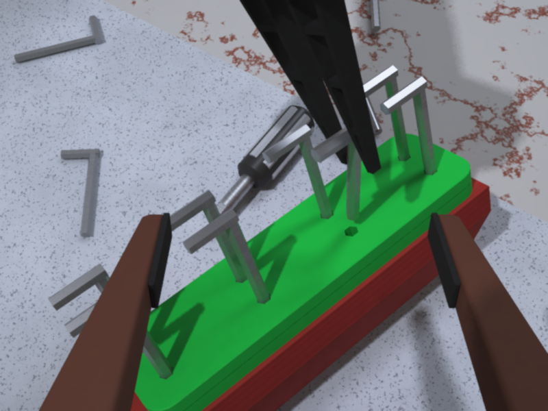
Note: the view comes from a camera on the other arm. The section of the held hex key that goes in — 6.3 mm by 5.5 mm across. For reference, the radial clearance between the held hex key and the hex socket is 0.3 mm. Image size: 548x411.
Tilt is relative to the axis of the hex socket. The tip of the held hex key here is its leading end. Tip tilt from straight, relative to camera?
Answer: 12° away from the camera.
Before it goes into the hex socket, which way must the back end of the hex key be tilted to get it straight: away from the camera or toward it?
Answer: The back end must be tilted 12° away from the camera.
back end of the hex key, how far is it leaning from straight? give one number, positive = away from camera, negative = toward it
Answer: -12°
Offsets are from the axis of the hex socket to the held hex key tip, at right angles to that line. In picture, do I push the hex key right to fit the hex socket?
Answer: No
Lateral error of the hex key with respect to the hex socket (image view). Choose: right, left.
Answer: Right
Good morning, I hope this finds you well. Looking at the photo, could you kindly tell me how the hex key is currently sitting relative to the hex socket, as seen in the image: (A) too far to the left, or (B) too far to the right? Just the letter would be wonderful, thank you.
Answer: B
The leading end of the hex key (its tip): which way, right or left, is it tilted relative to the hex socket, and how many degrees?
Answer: Left, 10°
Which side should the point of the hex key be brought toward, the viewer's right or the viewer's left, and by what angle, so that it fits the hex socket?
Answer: The viewer's right, 10°
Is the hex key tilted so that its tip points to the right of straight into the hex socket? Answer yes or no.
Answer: no
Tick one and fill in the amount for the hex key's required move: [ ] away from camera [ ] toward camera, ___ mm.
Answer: Toward camera, 1.4 mm
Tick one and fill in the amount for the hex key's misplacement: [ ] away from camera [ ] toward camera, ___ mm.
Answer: Away from camera, 1.4 mm
